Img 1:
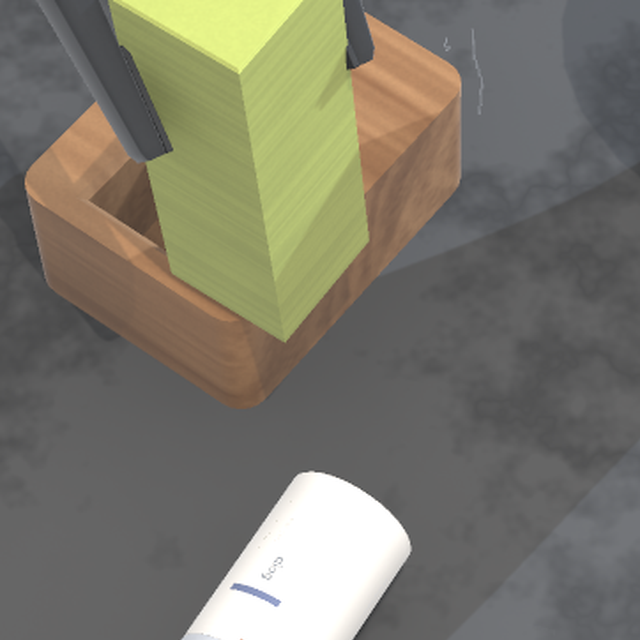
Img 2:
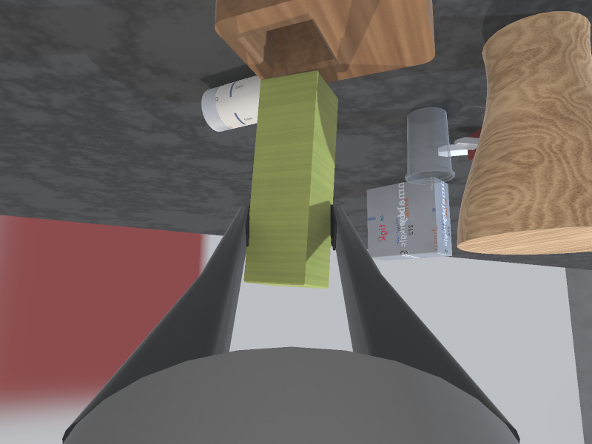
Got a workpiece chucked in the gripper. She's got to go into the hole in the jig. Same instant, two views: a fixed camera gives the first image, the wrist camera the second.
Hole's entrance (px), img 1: x=189, y=184
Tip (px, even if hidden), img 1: x=270, y=258
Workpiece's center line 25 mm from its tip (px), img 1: x=258, y=187
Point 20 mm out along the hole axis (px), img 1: x=181, y=122
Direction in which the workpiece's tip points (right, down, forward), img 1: [0.04, 0.43, 0.90]
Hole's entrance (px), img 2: x=290, y=51
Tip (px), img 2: x=300, y=88
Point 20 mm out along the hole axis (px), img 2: x=289, y=98
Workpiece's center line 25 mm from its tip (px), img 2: x=297, y=141
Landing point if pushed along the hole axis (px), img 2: x=300, y=83
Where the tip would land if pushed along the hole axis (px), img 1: x=271, y=266
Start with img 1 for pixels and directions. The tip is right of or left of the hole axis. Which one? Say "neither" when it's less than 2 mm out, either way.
Right
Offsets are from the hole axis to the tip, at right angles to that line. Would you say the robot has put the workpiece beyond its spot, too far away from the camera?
No
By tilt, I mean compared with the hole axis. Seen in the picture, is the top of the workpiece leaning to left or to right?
left
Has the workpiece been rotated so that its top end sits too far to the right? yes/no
no
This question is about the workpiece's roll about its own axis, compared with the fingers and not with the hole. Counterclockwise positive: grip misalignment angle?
+25°
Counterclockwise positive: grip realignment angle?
-25°
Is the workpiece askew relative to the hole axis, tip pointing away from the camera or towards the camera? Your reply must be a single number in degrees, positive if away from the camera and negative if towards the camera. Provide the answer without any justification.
2
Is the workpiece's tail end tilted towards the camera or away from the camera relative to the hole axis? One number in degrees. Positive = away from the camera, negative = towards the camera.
-2
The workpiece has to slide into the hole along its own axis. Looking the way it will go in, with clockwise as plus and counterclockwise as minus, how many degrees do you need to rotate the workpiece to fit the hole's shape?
+2°
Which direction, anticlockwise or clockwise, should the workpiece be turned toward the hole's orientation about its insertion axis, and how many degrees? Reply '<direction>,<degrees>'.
clockwise,2
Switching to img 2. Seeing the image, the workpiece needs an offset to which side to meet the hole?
The left
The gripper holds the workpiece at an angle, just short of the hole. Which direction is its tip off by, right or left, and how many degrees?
Right, 3 degrees
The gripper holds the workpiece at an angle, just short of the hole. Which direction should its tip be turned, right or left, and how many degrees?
Left, 3 degrees
